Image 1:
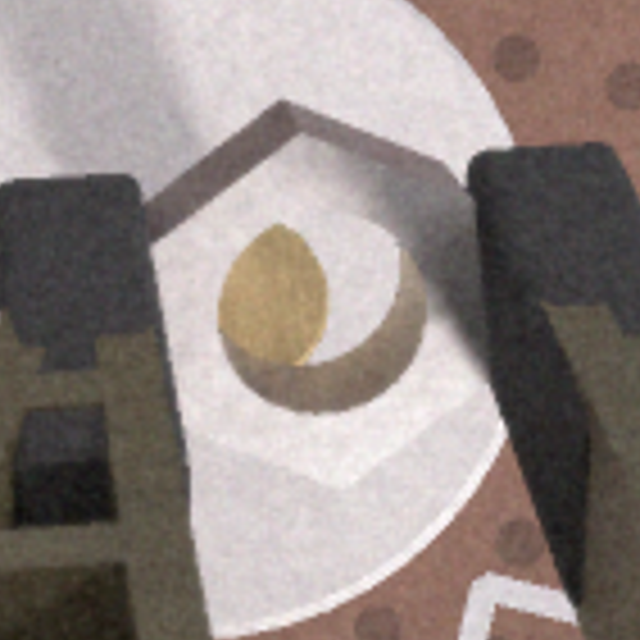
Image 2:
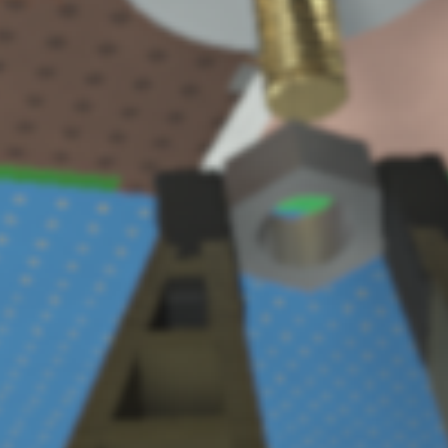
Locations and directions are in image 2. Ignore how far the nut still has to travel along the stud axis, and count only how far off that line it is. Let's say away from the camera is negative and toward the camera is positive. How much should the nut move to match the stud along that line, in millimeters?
+1 mm

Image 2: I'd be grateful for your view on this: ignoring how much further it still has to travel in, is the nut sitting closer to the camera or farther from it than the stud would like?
farther

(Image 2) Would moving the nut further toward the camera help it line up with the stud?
Yes

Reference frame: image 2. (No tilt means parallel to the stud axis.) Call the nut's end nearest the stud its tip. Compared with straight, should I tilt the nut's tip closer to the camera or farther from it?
Closer to the camera.

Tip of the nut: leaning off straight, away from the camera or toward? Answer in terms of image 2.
Away

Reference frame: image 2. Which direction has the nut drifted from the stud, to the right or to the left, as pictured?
It has drifted to the left.

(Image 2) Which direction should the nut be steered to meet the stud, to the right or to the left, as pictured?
It should be steered to the right.

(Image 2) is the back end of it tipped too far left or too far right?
right
